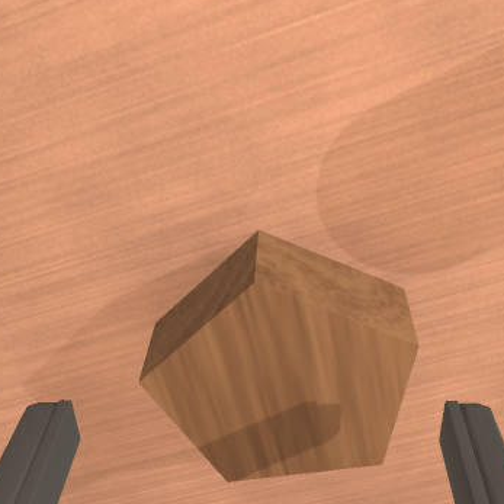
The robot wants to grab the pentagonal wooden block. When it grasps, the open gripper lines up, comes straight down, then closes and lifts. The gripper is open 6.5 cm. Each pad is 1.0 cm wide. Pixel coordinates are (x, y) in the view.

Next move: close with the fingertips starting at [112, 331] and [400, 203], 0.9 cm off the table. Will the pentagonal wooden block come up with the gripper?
No.
